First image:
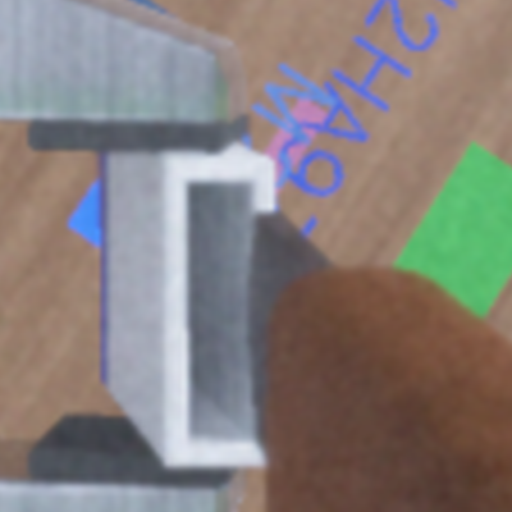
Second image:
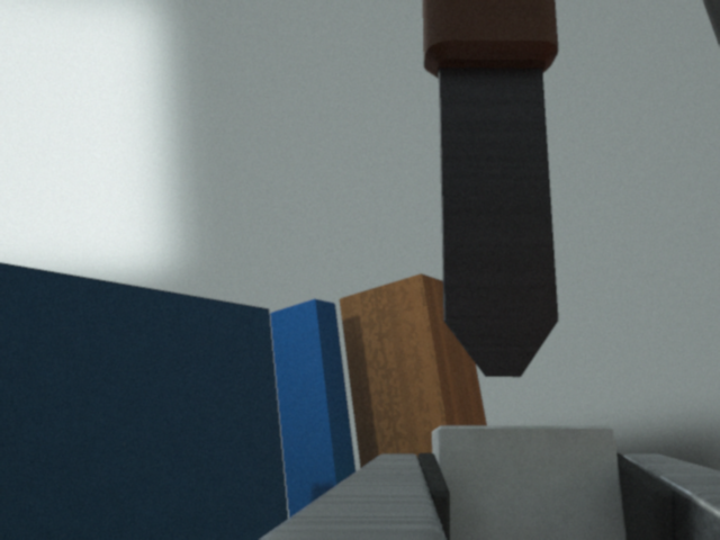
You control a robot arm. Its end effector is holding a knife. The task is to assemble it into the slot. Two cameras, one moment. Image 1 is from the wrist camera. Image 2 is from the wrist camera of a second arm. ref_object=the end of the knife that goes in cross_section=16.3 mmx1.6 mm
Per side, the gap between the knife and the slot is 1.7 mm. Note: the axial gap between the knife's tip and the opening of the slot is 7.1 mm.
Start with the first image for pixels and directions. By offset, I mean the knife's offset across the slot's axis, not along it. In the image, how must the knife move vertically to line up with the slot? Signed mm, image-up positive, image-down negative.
-1.4 mm
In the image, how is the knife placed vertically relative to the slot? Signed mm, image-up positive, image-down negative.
+1.4 mm
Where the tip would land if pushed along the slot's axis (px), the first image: (234, 294)
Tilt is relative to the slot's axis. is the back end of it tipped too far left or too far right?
left
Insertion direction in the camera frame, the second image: [0.00, 0.95, -0.31]
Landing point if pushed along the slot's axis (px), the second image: (506, 428)
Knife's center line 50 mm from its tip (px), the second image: (489, 59)
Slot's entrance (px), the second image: (518, 427)
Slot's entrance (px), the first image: (220, 313)
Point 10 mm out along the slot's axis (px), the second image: (513, 355)
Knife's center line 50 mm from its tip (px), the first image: (364, 463)
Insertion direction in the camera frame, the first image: [-0.09, 0.00, 1.00]
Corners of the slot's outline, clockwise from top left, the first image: (186, 181), (254, 180), (254, 444), (187, 446)
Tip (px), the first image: (253, 309)
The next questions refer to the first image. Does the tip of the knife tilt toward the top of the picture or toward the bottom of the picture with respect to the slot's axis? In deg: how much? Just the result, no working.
0°
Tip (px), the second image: (503, 376)
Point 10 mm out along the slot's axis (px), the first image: (247, 335)
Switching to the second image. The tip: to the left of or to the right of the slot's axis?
Left
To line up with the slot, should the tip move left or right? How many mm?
Right, 1.6 mm
